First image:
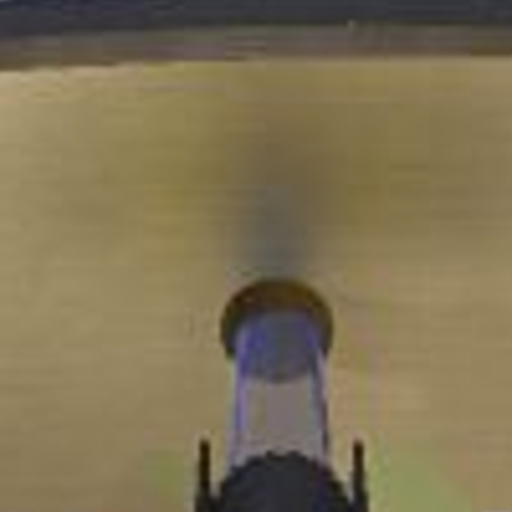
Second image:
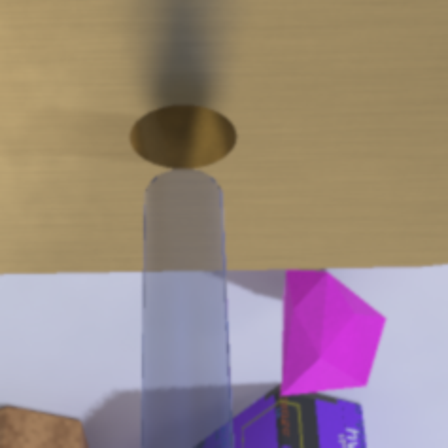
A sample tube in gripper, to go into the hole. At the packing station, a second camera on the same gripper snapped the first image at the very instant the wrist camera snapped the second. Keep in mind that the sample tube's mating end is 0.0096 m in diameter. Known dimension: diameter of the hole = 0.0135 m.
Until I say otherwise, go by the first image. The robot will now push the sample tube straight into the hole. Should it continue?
Yes. It's lined up and straight, so guide it straight in.
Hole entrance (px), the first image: [276, 331]
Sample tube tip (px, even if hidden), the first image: [277, 345]
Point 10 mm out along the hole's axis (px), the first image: [277, 366]
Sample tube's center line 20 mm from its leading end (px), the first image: [279, 427]
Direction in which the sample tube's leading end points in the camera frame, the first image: [-0.03, -0.52, 0.85]
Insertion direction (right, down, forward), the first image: [-0.03, -0.52, 0.85]
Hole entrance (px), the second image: [183, 138]
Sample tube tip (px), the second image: [183, 189]
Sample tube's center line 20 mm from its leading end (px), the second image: [185, 341]
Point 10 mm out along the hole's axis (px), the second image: [184, 205]
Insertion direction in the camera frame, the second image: [-0.01, -0.72, 0.70]
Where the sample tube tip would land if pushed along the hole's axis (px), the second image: [182, 143]
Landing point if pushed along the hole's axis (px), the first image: [277, 322]
